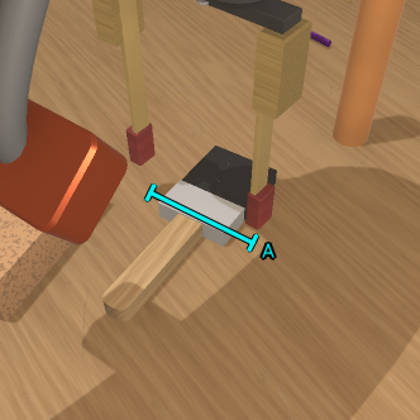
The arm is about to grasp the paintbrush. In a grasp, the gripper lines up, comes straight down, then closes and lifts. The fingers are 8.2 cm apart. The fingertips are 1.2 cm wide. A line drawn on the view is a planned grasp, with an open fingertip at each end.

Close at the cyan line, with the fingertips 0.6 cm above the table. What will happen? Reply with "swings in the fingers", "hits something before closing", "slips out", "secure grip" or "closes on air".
secure grip
